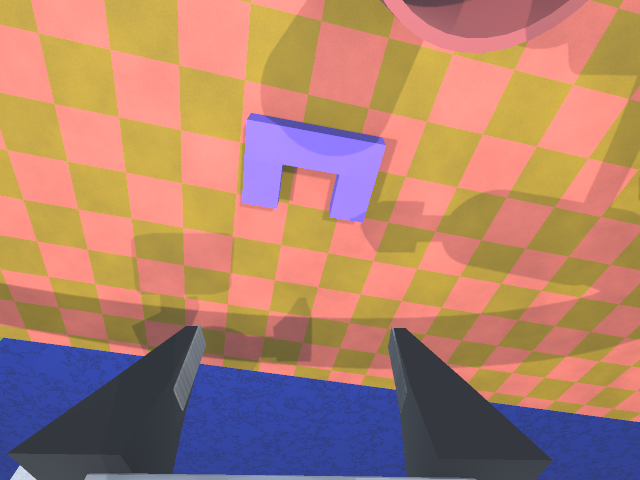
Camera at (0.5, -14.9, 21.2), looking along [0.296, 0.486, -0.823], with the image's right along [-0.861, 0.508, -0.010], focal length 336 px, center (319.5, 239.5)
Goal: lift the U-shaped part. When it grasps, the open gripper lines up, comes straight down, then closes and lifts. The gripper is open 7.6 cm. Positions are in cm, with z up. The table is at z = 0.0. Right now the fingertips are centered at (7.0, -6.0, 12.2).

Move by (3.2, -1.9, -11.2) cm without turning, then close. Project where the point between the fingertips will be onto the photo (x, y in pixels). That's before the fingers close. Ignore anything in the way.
(252, 203)

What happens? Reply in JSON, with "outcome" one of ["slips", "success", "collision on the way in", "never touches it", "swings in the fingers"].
{"outcome": "success"}
